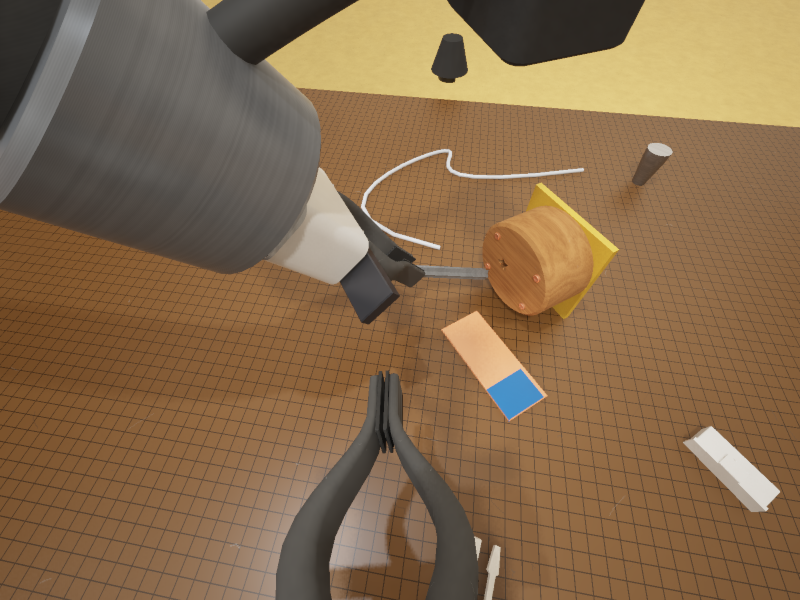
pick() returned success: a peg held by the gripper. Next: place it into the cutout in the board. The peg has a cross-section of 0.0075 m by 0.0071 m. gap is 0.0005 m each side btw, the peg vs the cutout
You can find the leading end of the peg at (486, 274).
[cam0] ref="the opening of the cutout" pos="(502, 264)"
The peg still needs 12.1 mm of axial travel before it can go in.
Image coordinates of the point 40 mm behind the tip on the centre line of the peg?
(429, 271)
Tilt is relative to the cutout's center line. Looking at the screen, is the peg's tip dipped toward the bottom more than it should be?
Yes
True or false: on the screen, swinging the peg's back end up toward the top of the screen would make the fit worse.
True
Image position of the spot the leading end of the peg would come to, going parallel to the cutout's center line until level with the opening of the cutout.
(501, 267)
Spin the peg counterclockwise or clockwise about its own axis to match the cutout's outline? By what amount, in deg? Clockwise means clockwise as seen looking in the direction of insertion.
Hard to tell from this view: somewhere between 5° clockwise and 33° counterclockwise. I'd look again from closer, or from another side.
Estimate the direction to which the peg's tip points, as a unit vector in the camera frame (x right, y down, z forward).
[0.96, 0.02, 0.27]
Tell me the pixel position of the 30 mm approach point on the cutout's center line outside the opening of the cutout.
(464, 281)
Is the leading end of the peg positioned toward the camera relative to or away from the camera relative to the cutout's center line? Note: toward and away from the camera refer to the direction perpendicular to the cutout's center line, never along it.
Away
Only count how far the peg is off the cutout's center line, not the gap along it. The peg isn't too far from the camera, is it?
Yes, it is.
